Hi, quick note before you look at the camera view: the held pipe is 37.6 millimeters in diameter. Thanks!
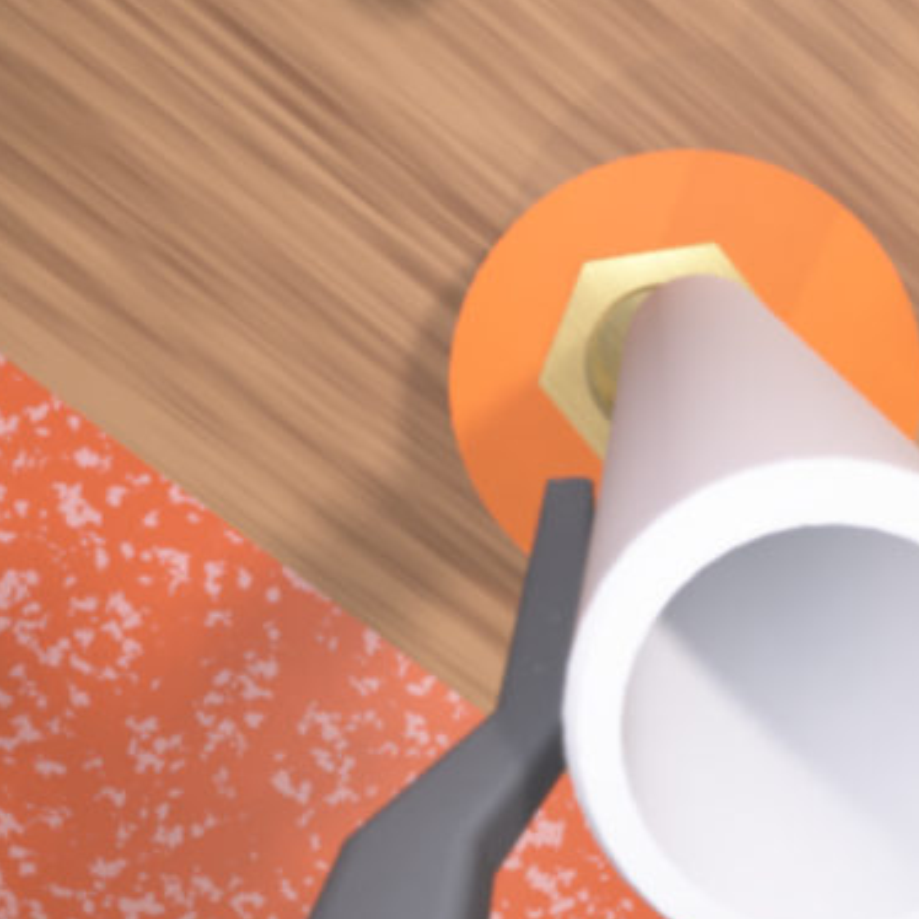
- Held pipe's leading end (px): (699, 347)
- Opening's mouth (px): (666, 363)
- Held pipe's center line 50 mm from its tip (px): (718, 403)
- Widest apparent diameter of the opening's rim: 149 px
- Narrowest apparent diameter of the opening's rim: 145 px
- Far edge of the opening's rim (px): (679, 434)
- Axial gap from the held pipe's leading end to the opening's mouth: 4.1 mm
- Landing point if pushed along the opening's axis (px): (698, 343)
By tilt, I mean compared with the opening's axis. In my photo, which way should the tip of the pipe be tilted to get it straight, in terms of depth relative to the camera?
Toward the camera
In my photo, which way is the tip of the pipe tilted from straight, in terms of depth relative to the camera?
Away from the camera
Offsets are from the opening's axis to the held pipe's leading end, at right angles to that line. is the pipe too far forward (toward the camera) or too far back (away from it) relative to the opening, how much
too far forward, 3.7 mm
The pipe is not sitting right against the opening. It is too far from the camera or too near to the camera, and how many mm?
Too near to the camera, by 3.7 mm.
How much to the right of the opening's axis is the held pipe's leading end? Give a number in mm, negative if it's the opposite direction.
9.1
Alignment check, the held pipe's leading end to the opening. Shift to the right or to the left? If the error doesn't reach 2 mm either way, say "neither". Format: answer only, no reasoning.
Left
